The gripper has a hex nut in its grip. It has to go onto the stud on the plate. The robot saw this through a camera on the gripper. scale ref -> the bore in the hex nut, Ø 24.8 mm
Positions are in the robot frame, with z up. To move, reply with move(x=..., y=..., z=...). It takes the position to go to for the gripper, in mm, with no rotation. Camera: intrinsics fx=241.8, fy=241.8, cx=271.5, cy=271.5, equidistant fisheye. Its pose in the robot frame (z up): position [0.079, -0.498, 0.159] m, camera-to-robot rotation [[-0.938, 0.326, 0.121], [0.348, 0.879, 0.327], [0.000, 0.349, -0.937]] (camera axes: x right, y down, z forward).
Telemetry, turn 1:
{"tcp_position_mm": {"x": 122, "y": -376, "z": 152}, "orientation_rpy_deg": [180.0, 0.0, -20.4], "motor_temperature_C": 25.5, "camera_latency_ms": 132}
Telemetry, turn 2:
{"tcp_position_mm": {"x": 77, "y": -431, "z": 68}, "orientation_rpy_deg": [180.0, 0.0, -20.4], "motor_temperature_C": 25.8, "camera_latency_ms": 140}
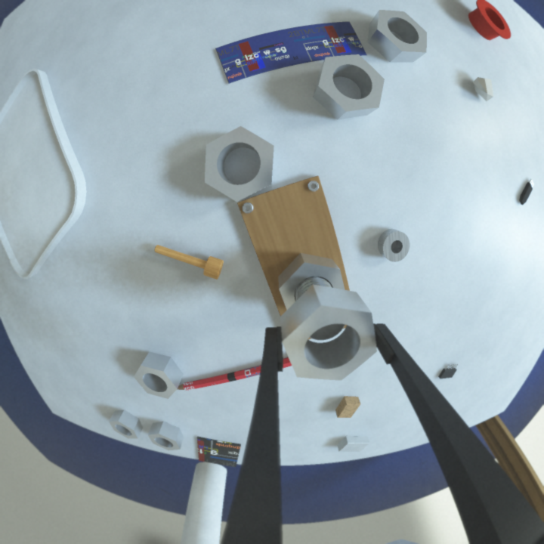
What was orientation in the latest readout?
[180.0, 0.0, -20.4]
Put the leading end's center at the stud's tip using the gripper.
move(x=77, y=-431, z=68)
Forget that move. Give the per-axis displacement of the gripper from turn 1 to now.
{"x": -45, "y": -55, "z": -84}
